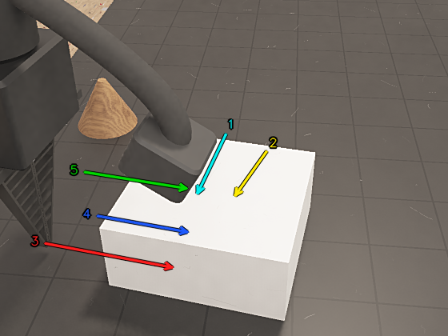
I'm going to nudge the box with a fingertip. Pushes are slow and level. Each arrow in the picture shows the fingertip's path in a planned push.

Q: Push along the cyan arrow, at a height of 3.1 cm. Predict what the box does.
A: It slides, and turns counterclockwise by about 15° (seen from above).
